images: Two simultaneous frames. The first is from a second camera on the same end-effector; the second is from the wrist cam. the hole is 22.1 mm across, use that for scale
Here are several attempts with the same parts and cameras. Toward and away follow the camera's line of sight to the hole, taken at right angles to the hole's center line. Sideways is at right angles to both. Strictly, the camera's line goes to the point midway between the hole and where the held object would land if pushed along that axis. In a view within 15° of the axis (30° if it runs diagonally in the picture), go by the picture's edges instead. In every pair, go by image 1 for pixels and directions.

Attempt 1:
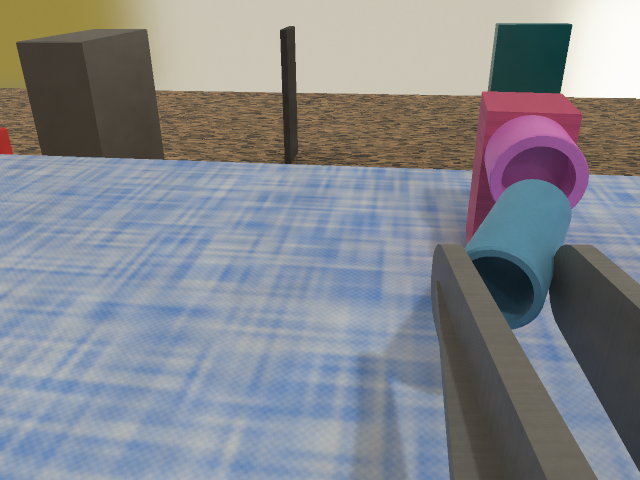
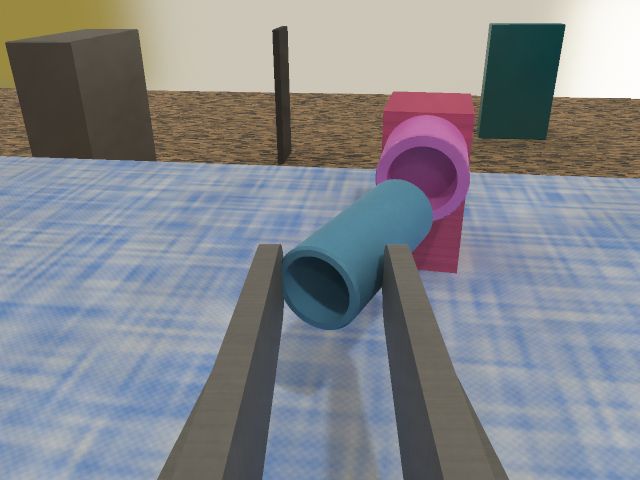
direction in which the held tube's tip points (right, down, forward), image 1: [0.49, -0.37, 0.79]

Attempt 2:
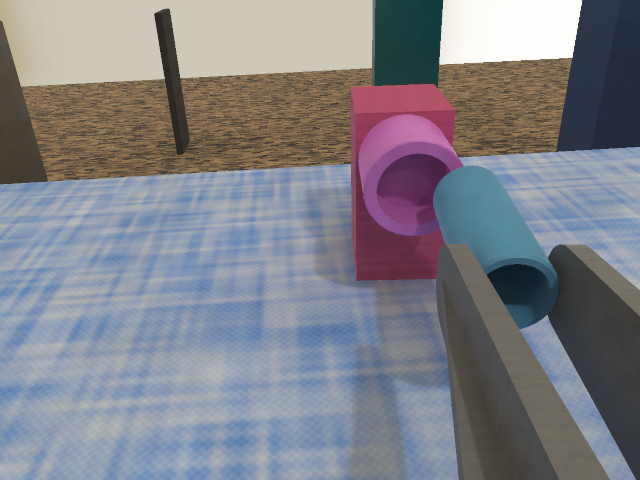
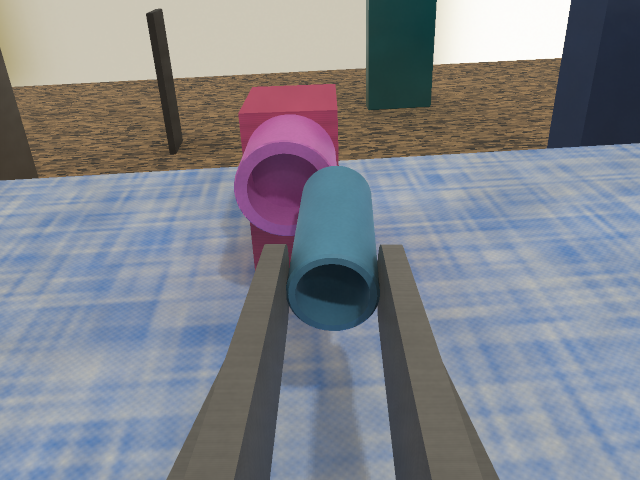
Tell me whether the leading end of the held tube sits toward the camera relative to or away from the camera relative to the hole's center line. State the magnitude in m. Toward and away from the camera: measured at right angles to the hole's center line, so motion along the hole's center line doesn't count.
away, 0.008 m
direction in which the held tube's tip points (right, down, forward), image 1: [0.05, -0.49, 0.87]

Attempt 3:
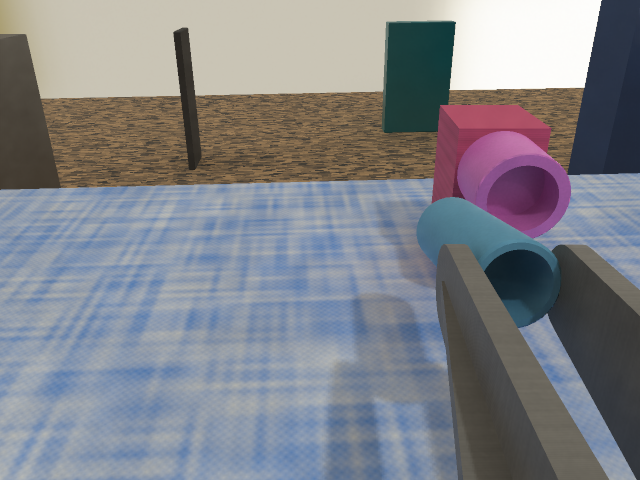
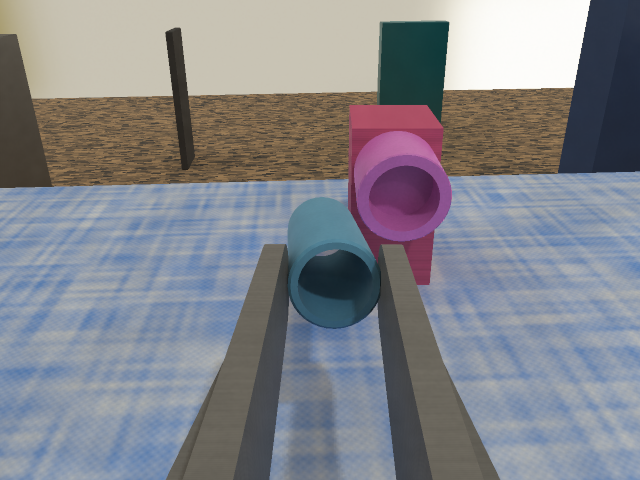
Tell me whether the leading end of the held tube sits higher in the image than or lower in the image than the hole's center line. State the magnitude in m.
lower, 0.003 m
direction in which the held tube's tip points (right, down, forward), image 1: [-0.05, -0.25, 0.97]
